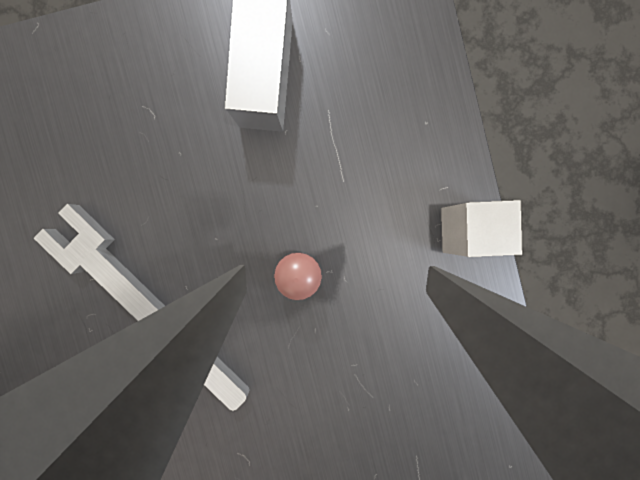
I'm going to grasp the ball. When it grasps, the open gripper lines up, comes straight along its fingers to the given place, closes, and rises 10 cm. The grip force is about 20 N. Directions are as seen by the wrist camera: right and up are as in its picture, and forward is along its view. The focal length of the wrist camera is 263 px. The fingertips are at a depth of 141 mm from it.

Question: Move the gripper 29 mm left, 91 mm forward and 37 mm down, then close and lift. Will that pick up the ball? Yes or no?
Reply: No
